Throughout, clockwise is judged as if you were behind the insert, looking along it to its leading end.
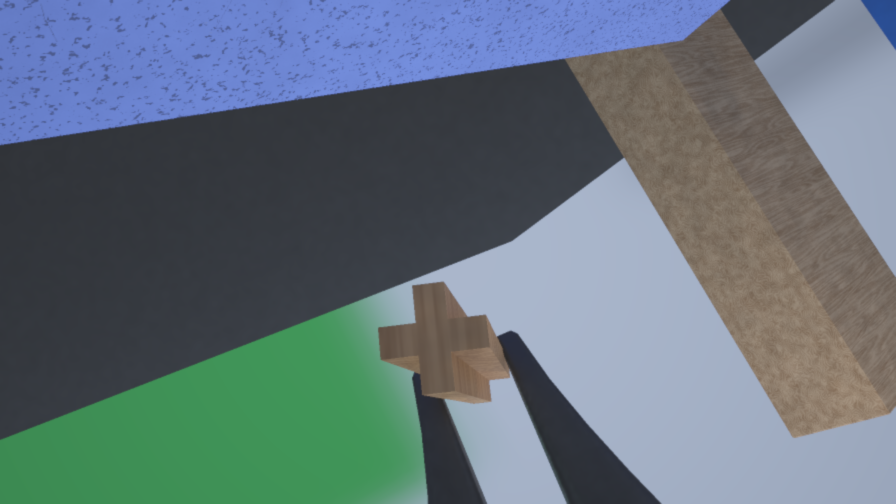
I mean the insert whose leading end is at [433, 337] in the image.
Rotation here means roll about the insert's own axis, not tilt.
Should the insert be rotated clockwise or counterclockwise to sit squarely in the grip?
Clockwise
